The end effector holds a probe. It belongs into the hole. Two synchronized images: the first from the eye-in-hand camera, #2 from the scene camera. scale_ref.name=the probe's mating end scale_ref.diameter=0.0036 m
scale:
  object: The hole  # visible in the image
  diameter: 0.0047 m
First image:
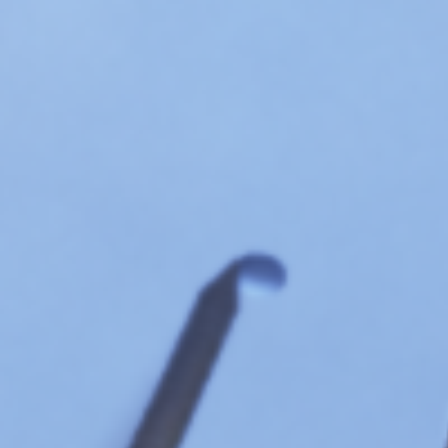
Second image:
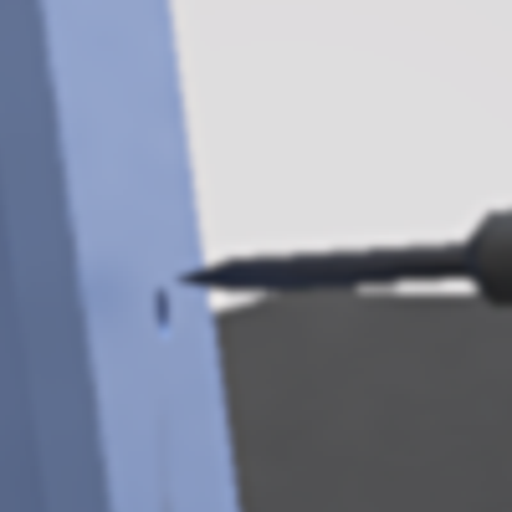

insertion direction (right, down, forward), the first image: [0.23, -0.69, 0.69]
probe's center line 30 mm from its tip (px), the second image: (490, 259)
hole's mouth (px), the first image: (259, 274)
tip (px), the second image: (178, 279)
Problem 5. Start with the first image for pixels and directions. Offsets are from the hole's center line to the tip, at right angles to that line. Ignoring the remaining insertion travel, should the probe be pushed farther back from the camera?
Yes.
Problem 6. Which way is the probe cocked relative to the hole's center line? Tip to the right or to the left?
right
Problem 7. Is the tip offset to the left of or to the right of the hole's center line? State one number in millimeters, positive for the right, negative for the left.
-2.1
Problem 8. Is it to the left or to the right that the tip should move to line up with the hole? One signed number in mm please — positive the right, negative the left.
2.1
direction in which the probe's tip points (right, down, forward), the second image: [-0.94, 0.05, 0.35]
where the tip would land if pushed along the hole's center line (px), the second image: (153, 281)
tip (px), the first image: (236, 260)
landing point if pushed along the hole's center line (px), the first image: (240, 241)
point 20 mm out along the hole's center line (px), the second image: (371, 293)
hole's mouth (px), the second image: (163, 311)
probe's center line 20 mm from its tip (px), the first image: (165, 423)
